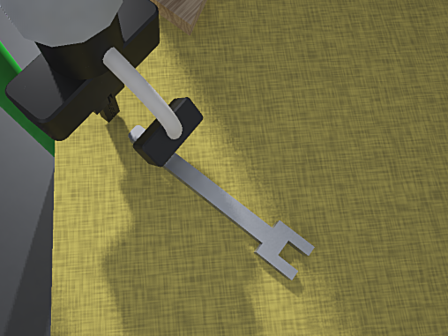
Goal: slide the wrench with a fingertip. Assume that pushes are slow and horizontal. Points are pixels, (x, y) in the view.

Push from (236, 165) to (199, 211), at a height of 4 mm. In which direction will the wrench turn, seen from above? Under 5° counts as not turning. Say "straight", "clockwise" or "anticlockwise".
anticlockwise
